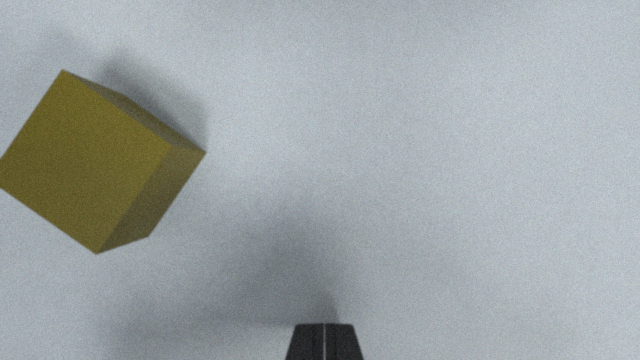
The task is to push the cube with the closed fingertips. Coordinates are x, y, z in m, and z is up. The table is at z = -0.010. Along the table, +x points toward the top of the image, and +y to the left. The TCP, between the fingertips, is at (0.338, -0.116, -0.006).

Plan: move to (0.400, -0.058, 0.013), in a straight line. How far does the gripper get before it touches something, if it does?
About 0.043 m
